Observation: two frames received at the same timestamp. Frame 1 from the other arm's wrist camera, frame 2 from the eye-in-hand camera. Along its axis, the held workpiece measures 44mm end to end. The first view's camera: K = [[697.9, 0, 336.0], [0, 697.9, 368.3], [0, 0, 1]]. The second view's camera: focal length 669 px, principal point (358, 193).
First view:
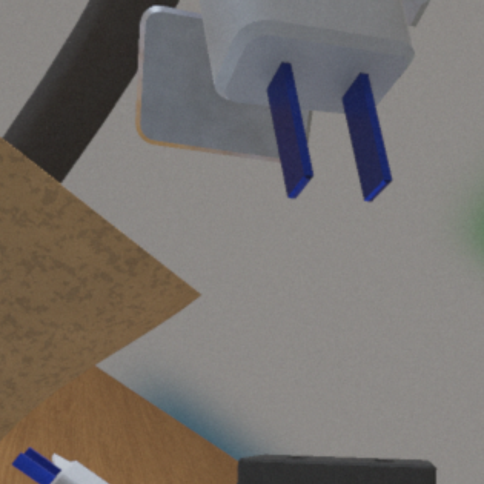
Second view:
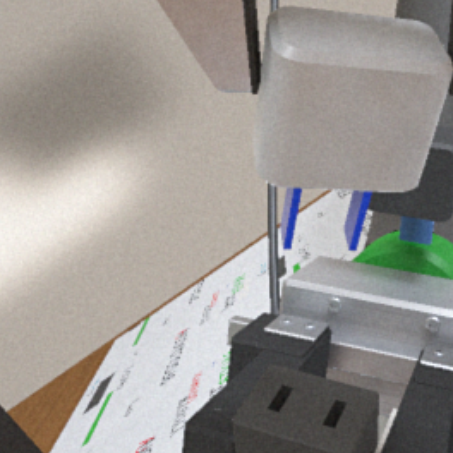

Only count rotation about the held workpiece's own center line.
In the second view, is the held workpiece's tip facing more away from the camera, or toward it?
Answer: Away

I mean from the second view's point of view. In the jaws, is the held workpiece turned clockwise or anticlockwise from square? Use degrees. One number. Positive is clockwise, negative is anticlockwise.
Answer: -10.3
